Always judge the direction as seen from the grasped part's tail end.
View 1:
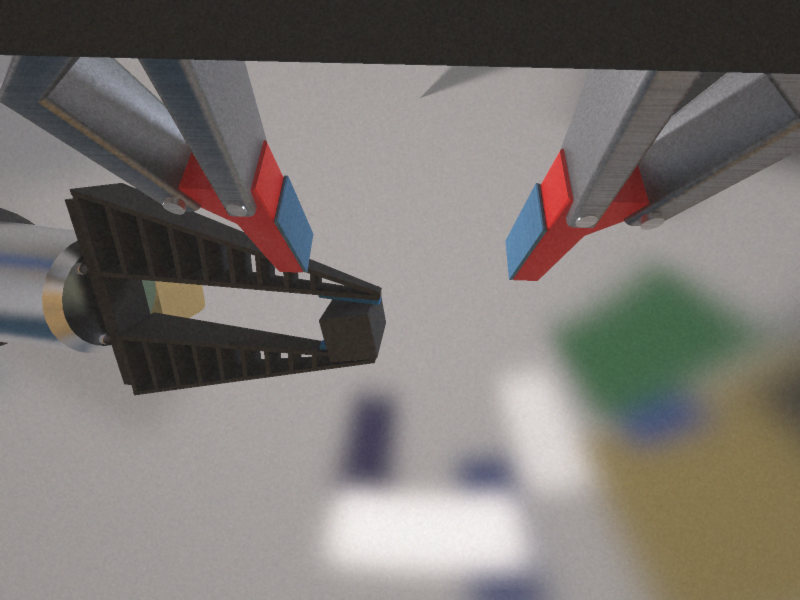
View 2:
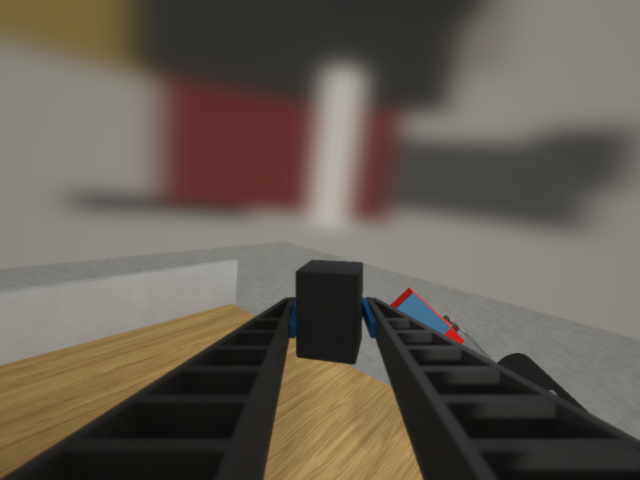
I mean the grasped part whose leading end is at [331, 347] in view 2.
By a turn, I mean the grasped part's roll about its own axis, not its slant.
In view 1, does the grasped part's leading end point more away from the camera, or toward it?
toward
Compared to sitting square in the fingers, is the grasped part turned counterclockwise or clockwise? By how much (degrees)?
14° clockwise
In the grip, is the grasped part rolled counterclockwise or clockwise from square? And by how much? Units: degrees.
14° clockwise
